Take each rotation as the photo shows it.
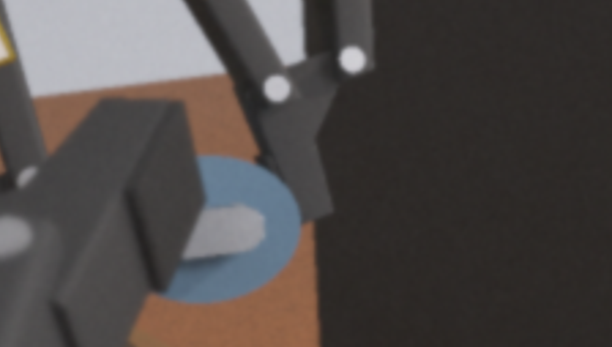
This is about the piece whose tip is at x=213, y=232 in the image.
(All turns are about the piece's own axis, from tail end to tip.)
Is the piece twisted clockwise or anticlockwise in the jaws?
clockwise
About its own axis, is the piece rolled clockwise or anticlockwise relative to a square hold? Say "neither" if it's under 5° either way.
clockwise
